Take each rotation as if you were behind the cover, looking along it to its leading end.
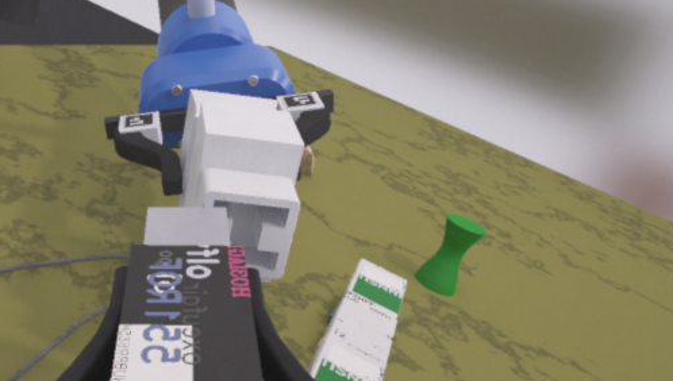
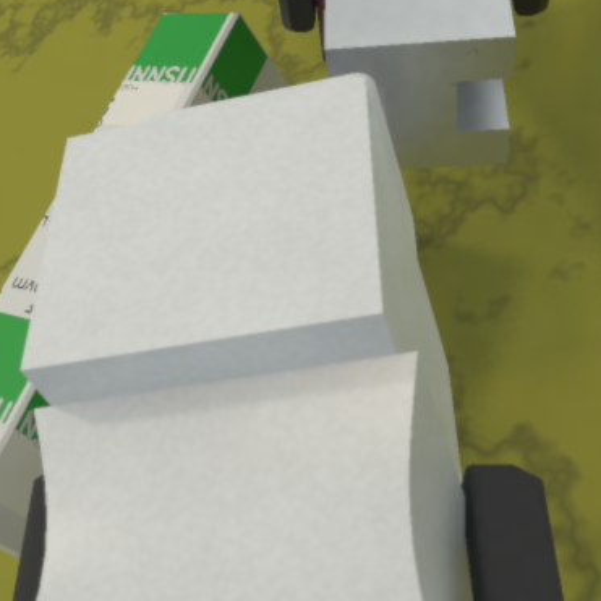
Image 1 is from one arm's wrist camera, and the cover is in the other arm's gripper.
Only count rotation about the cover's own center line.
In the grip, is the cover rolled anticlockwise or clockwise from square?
Anticlockwise
